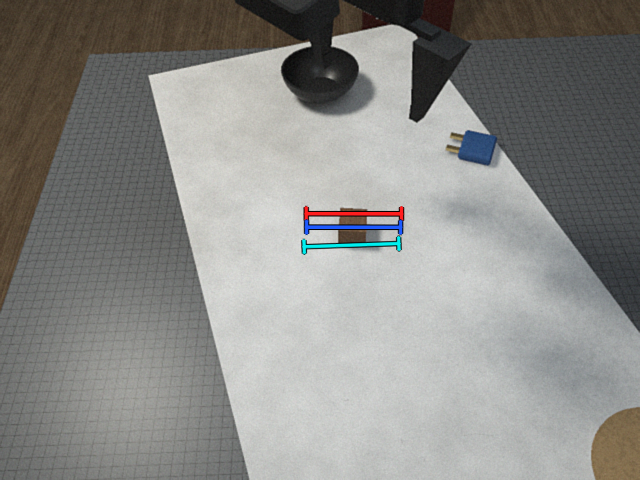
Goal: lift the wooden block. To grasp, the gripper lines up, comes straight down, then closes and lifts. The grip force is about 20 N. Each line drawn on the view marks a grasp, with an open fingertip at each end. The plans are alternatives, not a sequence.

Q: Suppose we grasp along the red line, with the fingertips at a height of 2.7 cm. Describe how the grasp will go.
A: The fingers miss it, and close on air.

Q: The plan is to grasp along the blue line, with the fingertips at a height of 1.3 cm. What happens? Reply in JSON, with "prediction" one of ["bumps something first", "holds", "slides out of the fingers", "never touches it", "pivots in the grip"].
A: {"prediction": "holds"}
